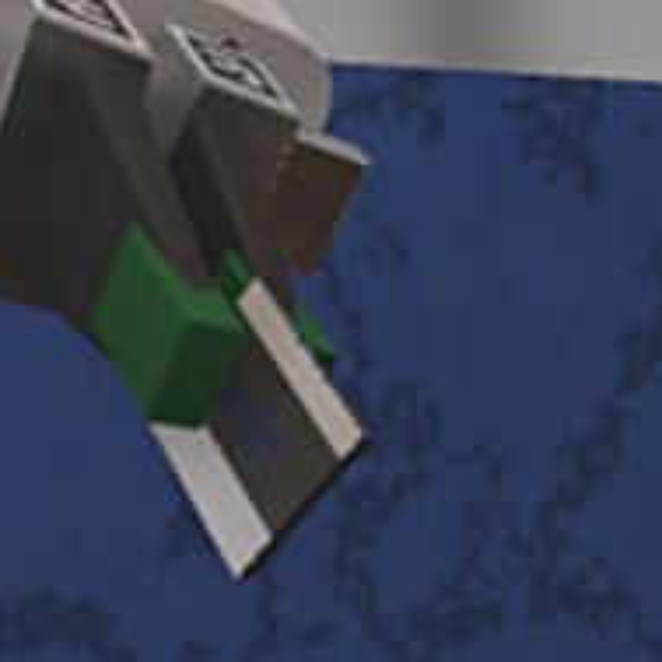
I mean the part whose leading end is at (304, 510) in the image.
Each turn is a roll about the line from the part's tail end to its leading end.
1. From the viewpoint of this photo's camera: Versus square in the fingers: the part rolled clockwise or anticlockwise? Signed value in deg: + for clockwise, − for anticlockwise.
15.6
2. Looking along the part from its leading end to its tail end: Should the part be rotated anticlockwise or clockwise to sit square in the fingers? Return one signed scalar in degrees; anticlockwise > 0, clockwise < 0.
15.6
